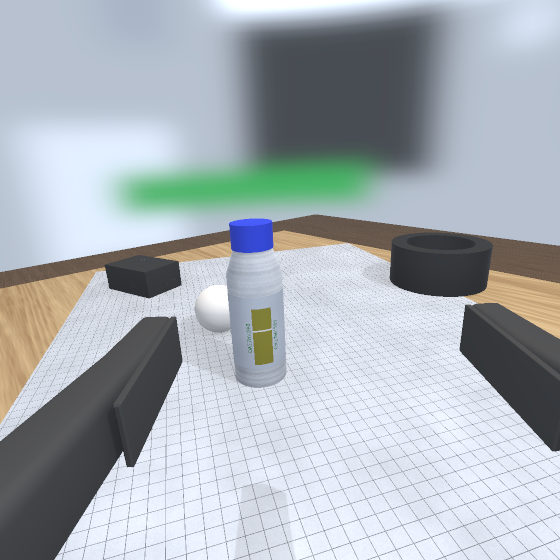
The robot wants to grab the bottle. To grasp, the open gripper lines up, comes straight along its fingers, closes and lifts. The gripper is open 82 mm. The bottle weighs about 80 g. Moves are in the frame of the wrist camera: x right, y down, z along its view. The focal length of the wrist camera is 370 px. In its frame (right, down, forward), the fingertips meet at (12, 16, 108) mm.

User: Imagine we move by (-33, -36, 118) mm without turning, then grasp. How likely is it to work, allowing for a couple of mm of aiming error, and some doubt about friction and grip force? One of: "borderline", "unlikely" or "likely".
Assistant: unlikely
